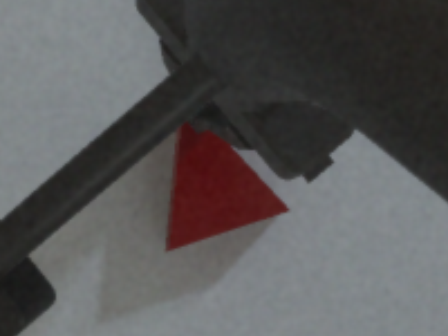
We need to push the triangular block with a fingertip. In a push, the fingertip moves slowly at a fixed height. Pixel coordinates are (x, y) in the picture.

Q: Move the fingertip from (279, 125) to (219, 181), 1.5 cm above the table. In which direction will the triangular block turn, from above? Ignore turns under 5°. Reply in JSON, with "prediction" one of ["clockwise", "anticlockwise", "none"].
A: {"prediction": "none"}
